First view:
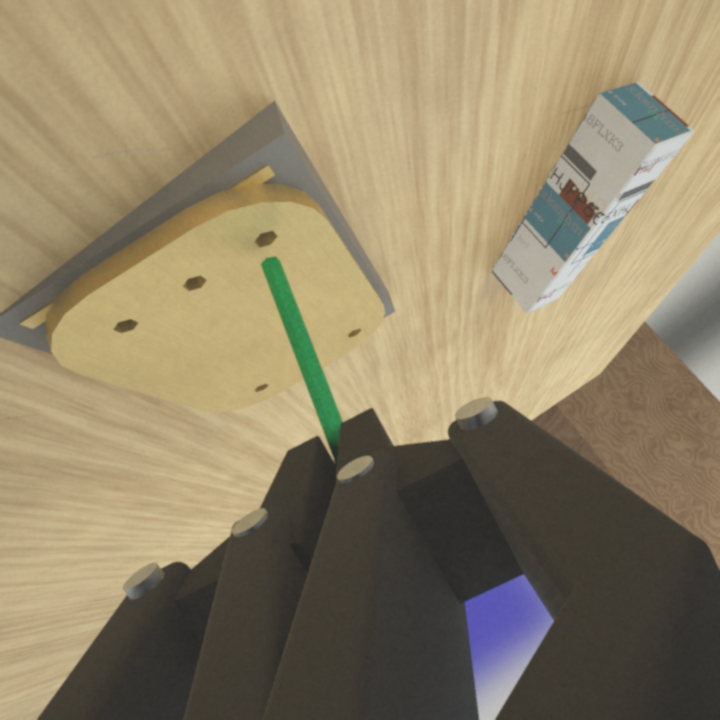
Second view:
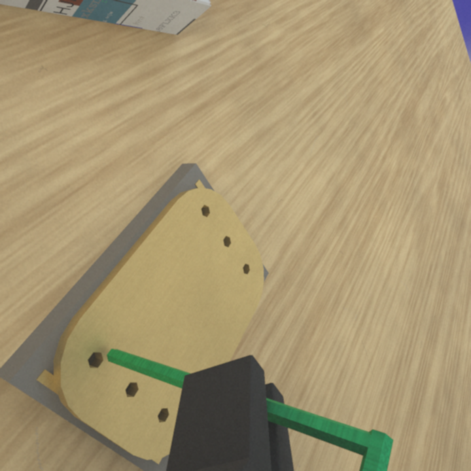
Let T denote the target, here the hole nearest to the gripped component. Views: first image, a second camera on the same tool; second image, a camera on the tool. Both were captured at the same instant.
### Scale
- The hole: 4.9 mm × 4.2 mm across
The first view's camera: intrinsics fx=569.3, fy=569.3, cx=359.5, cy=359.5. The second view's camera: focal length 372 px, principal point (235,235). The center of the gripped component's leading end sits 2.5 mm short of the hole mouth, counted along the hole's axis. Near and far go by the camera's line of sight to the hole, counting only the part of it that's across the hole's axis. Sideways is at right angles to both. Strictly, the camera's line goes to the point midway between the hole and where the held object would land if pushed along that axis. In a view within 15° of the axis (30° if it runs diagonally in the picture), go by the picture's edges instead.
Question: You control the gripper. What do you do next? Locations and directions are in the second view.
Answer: Swing the gripped component's back end 4.8° closer to the camera, pivoting on its tip. Shift the gripped component 3 mm down in the image and 3 mm closer to the camera. Then guide it straight in.
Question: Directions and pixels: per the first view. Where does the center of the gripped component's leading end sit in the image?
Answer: (270,261)
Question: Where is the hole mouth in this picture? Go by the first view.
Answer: (265,239)
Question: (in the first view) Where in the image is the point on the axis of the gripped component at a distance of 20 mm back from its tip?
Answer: (304,351)
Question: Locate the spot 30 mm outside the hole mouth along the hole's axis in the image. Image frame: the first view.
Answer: (333,372)
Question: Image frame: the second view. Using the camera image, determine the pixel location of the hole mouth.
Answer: (95,360)
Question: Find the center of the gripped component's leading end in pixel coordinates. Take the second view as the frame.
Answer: (112,354)
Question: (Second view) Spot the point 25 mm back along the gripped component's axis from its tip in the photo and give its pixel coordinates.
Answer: (173,376)
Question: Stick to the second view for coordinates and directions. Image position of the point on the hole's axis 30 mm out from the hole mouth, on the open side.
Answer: (163,381)
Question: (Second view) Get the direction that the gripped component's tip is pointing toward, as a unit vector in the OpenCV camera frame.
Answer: [-0.79, -0.01, 0.61]
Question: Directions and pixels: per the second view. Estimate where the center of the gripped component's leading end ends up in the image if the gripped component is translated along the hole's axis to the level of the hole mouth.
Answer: (107,353)
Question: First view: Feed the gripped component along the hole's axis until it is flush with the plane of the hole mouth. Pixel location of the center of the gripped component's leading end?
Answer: (264,251)
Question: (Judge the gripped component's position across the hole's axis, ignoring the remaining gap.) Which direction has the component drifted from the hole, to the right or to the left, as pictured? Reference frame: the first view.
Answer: It has drifted to the left.
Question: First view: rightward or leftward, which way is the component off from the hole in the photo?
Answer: leftward
